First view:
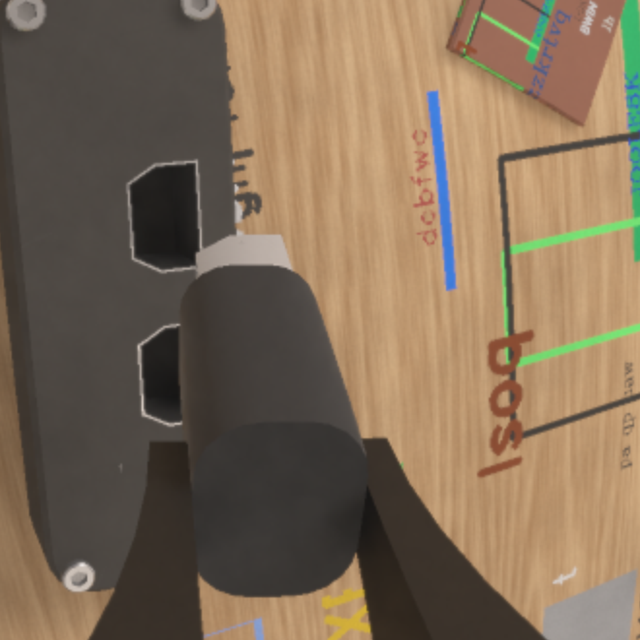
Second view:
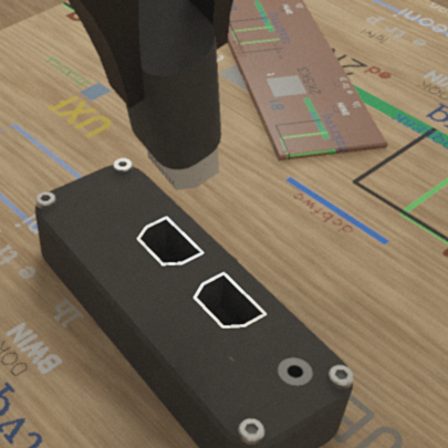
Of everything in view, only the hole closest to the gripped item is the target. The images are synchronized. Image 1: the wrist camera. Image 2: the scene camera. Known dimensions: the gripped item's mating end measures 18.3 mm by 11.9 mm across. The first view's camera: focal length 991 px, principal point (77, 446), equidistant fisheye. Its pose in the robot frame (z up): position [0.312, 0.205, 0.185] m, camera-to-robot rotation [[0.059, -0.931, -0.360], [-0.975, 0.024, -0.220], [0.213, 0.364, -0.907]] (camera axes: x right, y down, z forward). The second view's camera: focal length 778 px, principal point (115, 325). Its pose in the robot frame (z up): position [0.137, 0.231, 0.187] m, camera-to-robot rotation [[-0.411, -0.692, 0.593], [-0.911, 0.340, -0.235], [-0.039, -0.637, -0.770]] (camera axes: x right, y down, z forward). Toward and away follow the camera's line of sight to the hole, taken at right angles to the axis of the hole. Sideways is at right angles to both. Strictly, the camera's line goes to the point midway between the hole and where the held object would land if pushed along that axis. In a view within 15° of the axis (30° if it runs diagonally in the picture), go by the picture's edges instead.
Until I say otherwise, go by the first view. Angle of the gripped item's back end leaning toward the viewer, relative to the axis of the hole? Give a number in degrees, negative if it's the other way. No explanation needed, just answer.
7
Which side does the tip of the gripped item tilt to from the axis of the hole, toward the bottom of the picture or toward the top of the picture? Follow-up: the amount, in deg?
19 degrees up
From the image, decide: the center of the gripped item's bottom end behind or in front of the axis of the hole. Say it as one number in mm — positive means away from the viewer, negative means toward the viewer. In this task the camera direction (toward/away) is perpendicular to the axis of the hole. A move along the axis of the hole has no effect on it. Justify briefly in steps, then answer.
The first view: tip at (237, 293), hole at (165, 218)
The second view: tip at (180, 161), hole at (167, 243)
Let g be the gap along the axis, d the offset away from the first view's camera, and s the offset downward in the first view
s ≈ 4.8 mm
In the first view it looks 14.1 mm out along the axis: 0.33 g + 0.94 d - 0.04 s = 14.1
In the second view it looks 21.5 mm out along the axis: 0.71 g + 0.02 d - 0.7 s = 21.5
Solving: g = 34.9 mm, d = 2.9 mm
Final answer: 2.9
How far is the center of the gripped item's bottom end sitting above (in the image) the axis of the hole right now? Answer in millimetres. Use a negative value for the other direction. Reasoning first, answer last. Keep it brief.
Tip at (237, 293), hole at (165, 218)
Gap along the axis ≈ 34.7 mm
Pushed straight in, it lands at (165, 249)
Its miss has a component of 27.0 px toward the bottom of the picture
Scale that way ≈ 5.67 px/mm
Offset = 27.0 / 5.67 = 4.8 mm
Final answer: -4.8
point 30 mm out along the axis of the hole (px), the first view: (225, 249)
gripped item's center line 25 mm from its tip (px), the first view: (254, 383)
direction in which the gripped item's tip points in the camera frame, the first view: [0.05, -0.57, 0.82]
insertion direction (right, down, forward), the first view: [-0.21, -0.36, 0.91]
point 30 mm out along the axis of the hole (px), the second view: (168, 164)
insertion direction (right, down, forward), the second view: [0.04, 0.64, 0.77]
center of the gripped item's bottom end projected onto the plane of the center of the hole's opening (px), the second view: (177, 254)
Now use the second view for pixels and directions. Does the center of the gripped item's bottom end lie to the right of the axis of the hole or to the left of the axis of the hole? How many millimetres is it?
3.1 mm right
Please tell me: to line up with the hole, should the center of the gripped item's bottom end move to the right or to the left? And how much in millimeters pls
3.1 mm left
